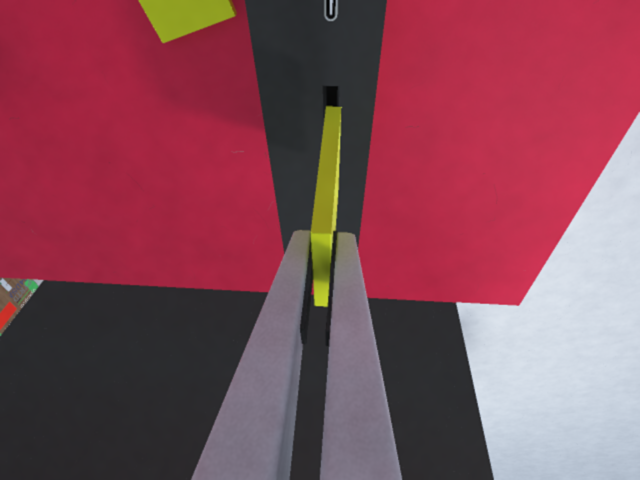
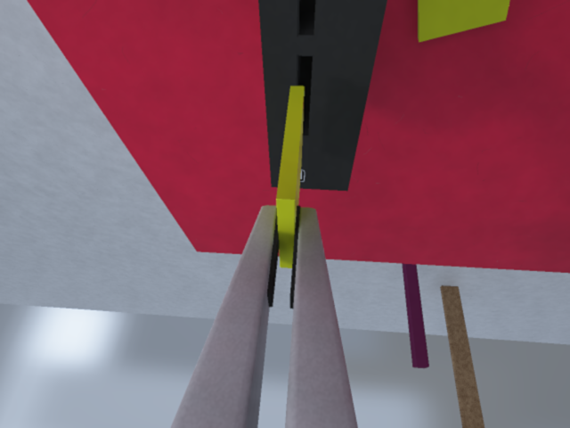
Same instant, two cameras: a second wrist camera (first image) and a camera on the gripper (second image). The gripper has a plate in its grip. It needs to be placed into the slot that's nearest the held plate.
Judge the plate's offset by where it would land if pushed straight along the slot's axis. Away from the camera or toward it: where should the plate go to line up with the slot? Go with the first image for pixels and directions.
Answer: Away from it
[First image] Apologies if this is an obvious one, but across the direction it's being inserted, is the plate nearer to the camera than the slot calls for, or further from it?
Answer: nearer
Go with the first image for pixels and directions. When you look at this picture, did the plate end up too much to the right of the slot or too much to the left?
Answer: right
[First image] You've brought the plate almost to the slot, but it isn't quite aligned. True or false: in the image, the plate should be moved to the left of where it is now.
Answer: True
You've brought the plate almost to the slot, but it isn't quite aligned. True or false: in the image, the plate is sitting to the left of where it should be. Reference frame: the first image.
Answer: False
